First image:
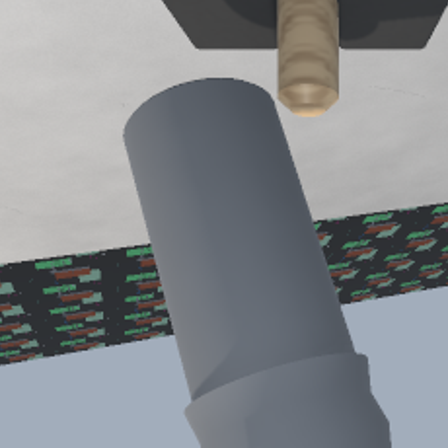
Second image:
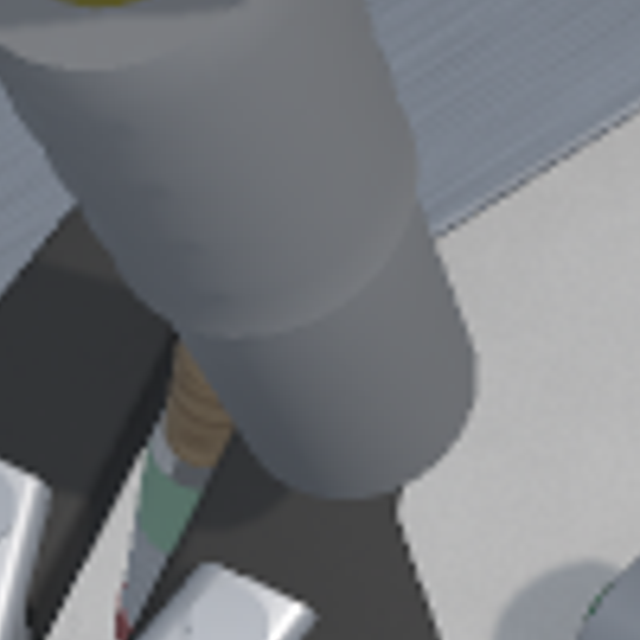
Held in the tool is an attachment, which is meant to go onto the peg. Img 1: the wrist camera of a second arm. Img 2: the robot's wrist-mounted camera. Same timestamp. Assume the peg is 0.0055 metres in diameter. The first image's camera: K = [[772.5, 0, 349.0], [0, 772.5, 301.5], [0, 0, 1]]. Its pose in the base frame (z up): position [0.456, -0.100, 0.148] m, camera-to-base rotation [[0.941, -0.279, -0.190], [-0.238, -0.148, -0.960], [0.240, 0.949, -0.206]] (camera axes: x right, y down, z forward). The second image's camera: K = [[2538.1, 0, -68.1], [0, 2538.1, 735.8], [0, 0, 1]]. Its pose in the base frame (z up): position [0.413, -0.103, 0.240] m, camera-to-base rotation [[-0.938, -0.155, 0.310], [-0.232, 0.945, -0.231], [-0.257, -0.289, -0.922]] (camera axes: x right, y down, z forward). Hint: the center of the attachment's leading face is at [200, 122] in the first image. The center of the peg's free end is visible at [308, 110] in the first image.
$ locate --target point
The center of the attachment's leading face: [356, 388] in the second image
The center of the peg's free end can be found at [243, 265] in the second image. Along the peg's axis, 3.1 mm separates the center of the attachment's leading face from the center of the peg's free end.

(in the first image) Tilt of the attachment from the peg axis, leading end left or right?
Left
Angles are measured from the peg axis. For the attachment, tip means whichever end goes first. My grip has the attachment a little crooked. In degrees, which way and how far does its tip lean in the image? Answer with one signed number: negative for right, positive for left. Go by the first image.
16°
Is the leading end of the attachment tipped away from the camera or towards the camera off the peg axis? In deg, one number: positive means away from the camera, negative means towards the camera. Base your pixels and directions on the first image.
9
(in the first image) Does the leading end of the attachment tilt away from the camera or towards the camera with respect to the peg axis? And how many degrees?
Away, 9 deg
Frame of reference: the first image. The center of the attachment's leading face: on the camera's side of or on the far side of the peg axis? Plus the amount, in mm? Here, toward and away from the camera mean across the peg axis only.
Camera's side, 3.9 mm
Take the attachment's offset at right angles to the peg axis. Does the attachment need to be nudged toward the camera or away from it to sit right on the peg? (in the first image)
Away from it
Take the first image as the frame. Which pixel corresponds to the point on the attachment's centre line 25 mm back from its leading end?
[285, 414]
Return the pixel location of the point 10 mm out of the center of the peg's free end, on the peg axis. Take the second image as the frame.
[262, 181]
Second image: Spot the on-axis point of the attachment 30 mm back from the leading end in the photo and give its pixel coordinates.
[219, 111]
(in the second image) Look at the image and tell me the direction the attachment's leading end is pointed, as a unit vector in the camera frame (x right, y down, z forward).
[0.34, 0.26, 0.90]
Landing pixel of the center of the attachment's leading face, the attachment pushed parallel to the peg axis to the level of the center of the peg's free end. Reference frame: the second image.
[348, 409]
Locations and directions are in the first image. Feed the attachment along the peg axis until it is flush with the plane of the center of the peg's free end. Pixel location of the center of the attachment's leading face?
[201, 86]
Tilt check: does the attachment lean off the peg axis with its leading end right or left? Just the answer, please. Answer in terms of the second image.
Right
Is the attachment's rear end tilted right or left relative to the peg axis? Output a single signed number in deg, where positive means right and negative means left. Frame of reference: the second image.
-18
